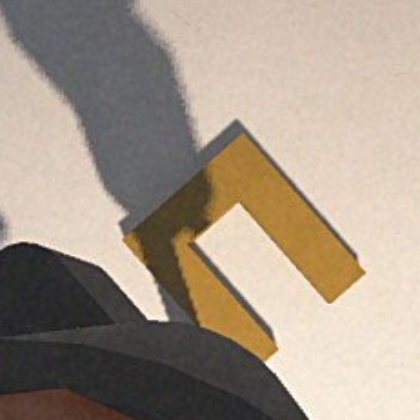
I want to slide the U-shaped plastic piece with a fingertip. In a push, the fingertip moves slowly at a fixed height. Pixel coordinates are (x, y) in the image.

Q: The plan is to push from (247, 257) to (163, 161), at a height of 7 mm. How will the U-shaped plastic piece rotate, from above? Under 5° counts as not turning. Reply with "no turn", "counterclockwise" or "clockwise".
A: no turn
